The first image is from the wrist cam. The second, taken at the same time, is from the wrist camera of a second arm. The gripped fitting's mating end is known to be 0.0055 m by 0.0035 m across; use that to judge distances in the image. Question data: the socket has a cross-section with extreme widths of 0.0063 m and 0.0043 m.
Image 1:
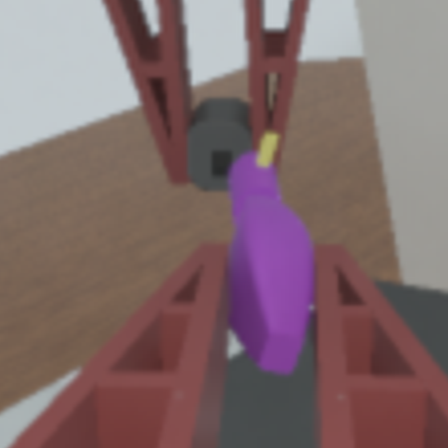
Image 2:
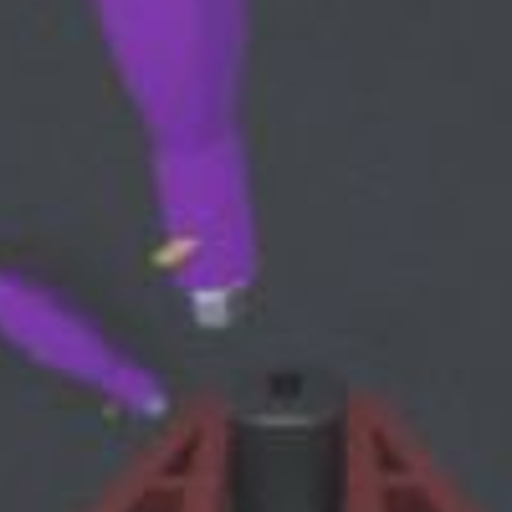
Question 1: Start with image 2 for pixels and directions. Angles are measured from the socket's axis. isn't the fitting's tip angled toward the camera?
yes

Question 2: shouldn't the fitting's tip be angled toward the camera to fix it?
no

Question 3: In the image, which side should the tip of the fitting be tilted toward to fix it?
Left

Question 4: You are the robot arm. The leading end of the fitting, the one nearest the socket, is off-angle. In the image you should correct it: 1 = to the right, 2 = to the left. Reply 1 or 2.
2

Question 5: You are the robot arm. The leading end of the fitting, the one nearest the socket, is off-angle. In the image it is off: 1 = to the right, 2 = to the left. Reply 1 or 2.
1

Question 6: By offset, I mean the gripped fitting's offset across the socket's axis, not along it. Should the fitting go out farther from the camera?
Yes

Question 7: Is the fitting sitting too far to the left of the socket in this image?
Yes
